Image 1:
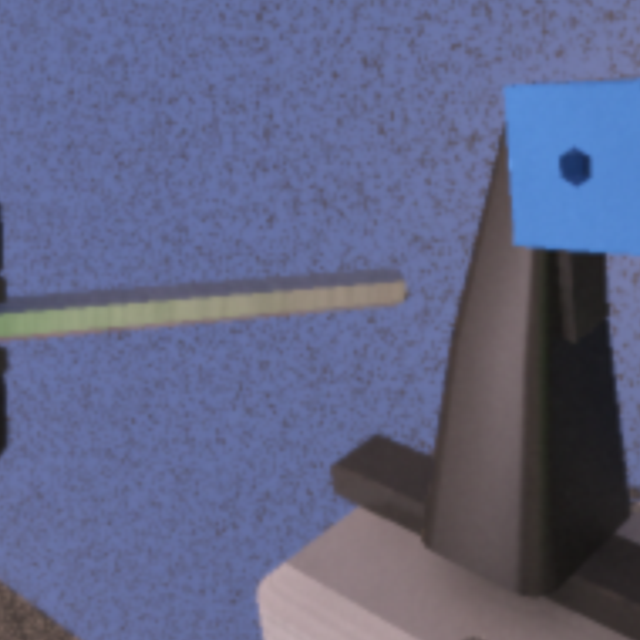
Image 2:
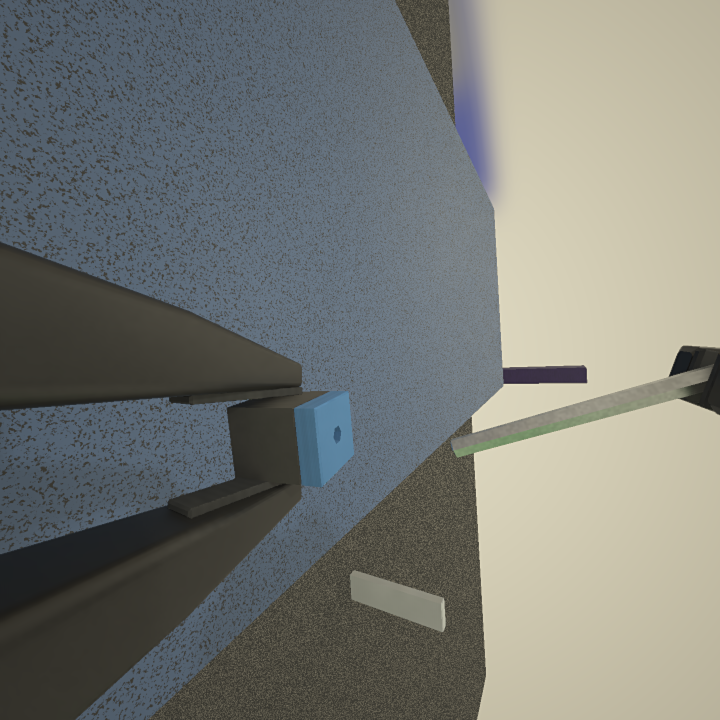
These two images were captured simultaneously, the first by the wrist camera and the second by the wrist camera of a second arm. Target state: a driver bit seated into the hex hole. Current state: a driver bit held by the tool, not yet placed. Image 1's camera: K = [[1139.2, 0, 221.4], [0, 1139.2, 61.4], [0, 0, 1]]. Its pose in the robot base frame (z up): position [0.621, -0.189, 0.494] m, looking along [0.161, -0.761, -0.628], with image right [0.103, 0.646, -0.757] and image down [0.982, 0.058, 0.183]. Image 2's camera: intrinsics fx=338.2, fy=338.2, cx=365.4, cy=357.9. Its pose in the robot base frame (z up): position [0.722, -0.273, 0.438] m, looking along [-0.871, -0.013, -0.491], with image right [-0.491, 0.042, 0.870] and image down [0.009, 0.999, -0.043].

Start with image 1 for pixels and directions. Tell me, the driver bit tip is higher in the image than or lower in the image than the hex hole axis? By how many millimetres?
7.9 mm lower
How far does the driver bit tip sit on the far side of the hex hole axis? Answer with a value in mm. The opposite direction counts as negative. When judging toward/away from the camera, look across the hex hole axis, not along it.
2.9
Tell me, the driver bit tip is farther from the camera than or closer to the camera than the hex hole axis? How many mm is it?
2.9 mm farther
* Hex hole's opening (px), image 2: (337, 434)
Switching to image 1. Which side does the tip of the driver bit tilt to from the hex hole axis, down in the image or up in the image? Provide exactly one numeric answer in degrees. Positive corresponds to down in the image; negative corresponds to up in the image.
7
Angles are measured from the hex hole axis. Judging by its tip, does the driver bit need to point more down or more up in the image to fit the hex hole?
up
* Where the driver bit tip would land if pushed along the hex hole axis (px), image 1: (570, 244)
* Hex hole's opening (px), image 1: (575, 167)
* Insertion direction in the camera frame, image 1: [0.76, -0.03, 0.64]
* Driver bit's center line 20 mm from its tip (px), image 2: (568, 416)
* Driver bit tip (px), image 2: (453, 448)
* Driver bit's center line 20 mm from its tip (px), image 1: (193, 303)
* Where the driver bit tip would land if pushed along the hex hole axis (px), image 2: (320, 441)
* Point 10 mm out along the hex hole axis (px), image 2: (377, 436)
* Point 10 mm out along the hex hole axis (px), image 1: (519, 176)
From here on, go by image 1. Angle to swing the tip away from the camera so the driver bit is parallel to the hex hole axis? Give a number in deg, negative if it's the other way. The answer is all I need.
17
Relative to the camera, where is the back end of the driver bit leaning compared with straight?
Away from the camera
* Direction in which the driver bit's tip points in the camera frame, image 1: [0.93, 0.00, 0.38]
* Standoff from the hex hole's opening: 27.8 mm
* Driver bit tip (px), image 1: (398, 286)
